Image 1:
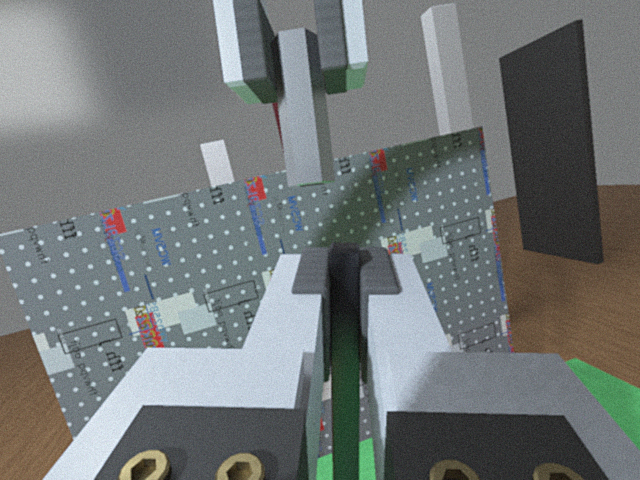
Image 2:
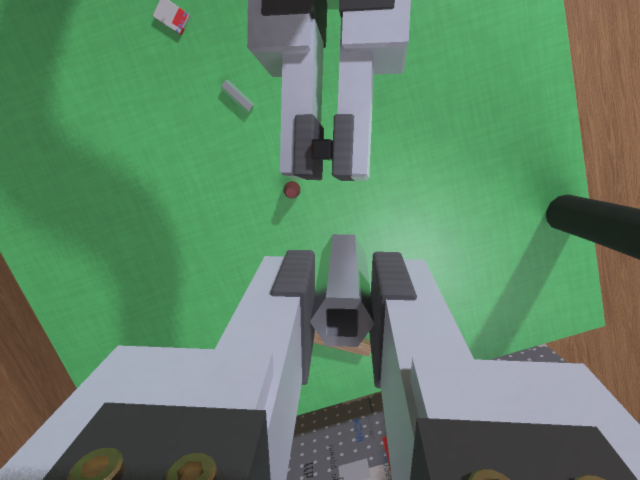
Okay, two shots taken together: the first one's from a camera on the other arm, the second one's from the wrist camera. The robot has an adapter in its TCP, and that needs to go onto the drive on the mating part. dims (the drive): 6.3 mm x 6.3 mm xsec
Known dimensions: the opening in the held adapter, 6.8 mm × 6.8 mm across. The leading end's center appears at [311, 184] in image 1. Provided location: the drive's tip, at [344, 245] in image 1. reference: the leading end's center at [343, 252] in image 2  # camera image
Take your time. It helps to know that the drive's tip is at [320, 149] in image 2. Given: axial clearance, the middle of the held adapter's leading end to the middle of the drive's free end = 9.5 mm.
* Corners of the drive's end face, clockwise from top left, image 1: [332, 242], [357, 242], [357, 248], [331, 248]
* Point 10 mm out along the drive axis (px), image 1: [344, 197]
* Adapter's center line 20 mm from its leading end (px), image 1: [303, 112]
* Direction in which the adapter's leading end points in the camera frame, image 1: [0.12, 0.99, 0.09]
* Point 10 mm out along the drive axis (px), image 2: [315, 147]
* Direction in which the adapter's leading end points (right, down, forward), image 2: [0.07, -0.34, 0.94]
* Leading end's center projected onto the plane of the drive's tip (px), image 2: [346, 245]
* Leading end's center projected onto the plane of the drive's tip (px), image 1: [312, 217]
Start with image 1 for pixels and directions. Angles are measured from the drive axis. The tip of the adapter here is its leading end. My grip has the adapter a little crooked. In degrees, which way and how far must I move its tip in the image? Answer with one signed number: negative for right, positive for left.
6°
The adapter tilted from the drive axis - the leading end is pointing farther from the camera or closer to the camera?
Closer
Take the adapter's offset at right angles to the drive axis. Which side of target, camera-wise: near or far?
Far.
